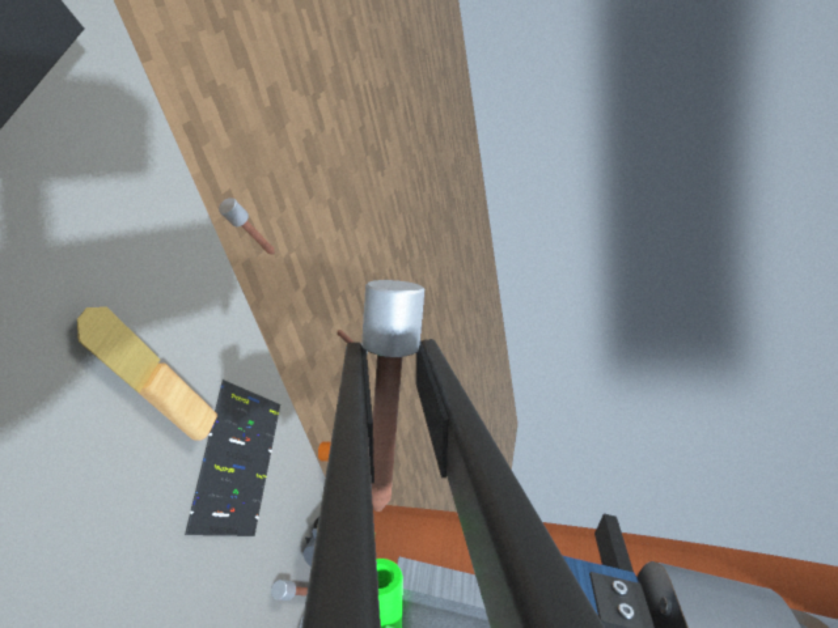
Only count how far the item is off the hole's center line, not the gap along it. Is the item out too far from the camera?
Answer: Yes
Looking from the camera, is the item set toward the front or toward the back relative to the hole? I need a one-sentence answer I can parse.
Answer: It is set toward the back.
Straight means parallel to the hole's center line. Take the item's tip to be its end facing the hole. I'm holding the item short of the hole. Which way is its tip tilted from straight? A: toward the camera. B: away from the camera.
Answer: A
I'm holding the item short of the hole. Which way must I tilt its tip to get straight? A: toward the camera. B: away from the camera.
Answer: B
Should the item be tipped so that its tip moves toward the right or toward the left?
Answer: Its tip should move toward the right.
